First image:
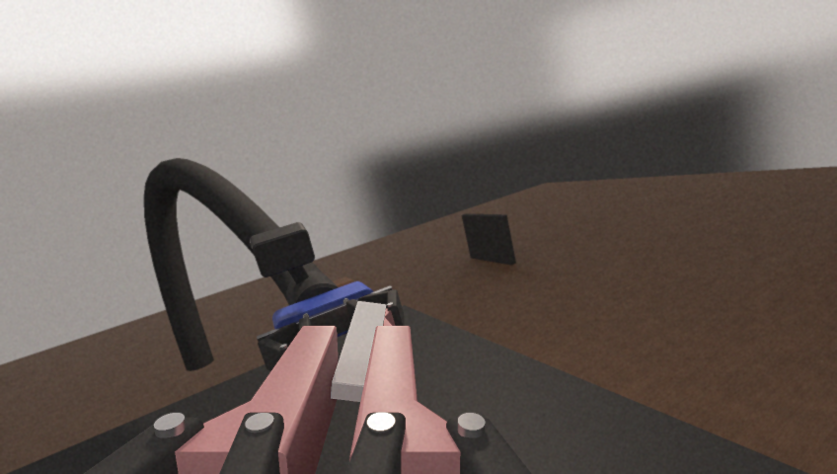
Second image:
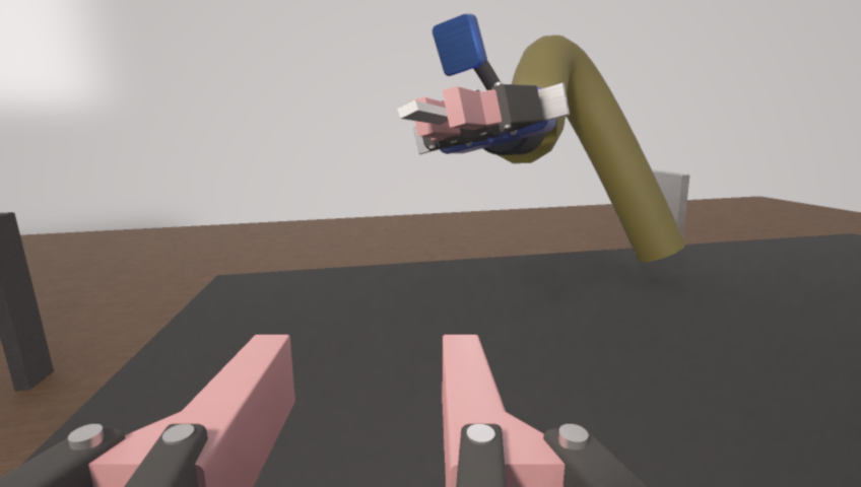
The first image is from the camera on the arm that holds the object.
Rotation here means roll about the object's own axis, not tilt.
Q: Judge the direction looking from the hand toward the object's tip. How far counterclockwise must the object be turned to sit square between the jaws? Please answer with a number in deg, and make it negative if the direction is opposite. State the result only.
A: 7.8
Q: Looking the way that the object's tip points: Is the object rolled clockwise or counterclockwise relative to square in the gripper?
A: Clockwise
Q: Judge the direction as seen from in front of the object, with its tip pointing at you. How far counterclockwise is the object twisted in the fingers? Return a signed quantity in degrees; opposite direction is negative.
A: 7.8
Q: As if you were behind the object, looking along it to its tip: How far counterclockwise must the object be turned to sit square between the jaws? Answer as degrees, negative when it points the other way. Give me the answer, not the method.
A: 7.8
